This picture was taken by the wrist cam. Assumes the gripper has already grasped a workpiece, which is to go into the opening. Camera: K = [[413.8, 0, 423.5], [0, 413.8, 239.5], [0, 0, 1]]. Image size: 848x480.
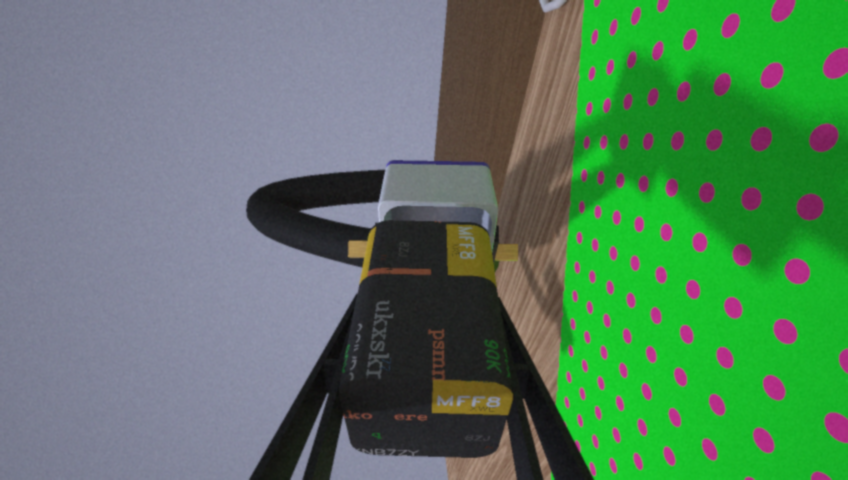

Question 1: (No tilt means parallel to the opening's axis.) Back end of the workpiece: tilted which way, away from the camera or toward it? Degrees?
Away from the camera, 3°

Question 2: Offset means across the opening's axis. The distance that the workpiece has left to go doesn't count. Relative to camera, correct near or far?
Far

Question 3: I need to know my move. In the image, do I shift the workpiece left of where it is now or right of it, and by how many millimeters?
Right of it, 3 mm

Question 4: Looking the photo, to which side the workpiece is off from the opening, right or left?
Left

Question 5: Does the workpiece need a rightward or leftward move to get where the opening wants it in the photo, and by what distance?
Rightward, 3 mm
